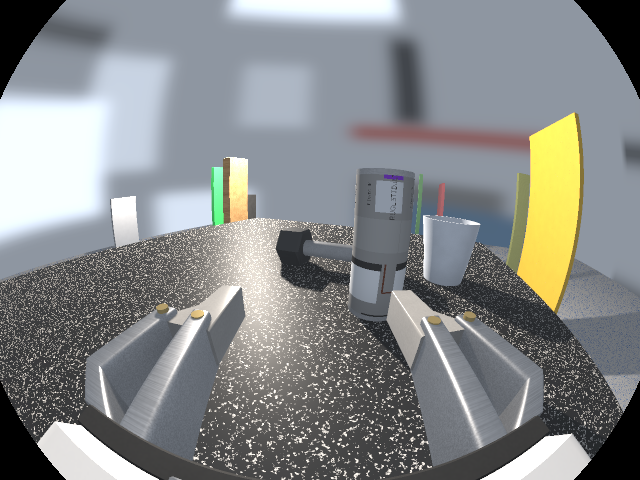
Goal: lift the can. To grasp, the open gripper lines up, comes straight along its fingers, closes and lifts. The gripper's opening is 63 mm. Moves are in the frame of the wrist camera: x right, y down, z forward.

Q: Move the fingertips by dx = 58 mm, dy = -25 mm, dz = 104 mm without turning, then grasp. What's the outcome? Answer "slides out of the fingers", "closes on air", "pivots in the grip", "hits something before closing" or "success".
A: success
